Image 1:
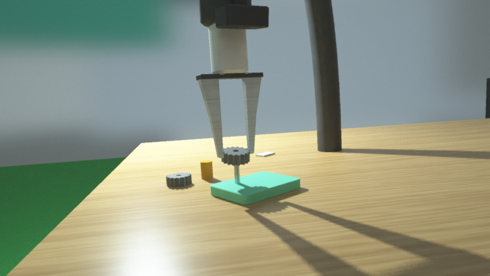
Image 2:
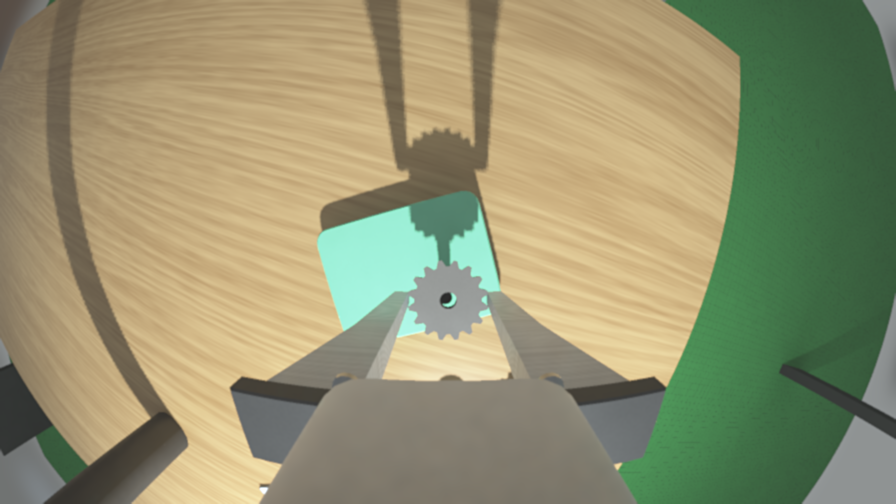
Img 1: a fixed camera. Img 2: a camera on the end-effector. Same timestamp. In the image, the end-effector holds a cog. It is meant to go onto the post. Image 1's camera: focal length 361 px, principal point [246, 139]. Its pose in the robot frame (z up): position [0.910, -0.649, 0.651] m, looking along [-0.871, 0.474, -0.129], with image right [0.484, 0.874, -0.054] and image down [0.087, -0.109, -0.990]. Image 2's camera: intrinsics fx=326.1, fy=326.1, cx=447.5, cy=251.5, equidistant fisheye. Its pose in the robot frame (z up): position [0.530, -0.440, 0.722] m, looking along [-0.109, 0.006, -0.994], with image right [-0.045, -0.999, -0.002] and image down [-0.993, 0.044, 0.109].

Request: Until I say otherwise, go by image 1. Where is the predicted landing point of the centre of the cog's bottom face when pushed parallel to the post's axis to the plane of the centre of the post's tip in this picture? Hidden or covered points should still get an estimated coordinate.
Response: [235, 163]

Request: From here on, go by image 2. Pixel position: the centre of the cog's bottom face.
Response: [448, 298]

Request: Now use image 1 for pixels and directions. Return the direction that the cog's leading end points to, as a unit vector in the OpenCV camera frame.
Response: [-0.02, 0.96, 0.28]

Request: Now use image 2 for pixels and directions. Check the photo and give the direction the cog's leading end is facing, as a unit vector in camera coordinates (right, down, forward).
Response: [0.00, 0.07, 1.00]

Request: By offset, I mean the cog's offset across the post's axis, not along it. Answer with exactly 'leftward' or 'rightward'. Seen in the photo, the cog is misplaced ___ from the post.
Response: rightward

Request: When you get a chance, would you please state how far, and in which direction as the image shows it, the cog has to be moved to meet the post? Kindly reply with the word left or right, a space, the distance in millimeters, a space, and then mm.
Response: left 1.3 mm

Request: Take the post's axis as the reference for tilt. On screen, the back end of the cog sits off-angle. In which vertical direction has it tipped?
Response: Up

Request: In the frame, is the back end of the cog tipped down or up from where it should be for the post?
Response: up

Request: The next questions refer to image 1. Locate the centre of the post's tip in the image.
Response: [236, 163]

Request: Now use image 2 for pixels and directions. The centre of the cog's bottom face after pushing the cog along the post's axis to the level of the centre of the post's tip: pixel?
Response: [448, 296]

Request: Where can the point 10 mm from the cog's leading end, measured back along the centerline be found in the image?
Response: [448, 300]

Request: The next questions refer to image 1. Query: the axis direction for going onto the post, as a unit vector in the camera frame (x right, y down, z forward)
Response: [0.05, 0.99, 0.13]

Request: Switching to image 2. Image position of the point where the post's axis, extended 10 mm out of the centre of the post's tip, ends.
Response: [445, 302]

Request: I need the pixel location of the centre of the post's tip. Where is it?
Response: [445, 297]

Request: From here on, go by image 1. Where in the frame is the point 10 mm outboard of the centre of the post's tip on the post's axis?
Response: [236, 155]

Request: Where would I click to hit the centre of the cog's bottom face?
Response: [235, 160]

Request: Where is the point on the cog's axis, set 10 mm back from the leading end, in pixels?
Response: [235, 153]

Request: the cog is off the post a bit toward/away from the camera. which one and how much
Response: toward, 0.9 mm

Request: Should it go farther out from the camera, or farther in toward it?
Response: Farther out from the camera, 0.9 mm.
